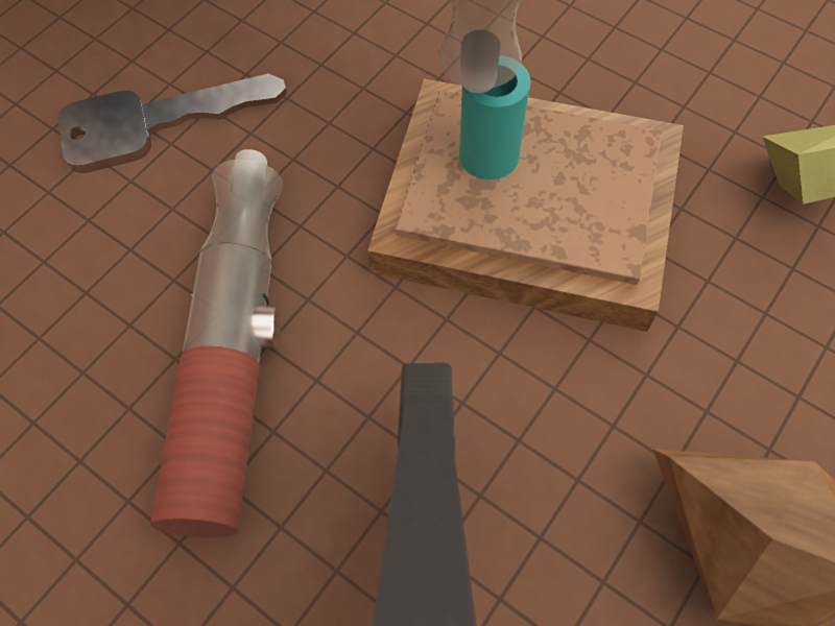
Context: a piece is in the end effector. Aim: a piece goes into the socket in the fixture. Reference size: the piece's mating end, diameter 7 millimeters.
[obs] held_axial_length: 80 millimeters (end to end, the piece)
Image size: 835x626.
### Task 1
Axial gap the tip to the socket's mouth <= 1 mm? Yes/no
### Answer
Yes

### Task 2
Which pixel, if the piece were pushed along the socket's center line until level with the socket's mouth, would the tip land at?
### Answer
(477, 80)

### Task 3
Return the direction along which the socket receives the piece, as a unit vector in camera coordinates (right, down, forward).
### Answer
[0.02, 0.46, 0.89]

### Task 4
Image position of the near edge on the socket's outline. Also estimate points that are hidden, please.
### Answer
(495, 96)

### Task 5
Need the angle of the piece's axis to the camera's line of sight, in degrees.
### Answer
42°

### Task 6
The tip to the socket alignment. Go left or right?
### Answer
Right

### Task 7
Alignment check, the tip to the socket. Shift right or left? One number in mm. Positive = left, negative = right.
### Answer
-3.5

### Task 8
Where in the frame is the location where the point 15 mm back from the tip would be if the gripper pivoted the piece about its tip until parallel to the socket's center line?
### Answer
(481, 17)

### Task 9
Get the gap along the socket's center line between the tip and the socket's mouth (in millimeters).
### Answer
0.2 mm

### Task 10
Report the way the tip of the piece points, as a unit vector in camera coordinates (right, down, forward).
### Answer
[0.00, 0.44, 0.90]

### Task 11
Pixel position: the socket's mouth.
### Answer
(496, 80)

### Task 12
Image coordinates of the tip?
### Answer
(477, 79)

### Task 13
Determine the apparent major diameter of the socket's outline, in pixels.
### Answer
42 px

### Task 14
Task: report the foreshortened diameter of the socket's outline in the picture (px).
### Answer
32 px

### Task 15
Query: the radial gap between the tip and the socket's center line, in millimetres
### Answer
3.5 mm
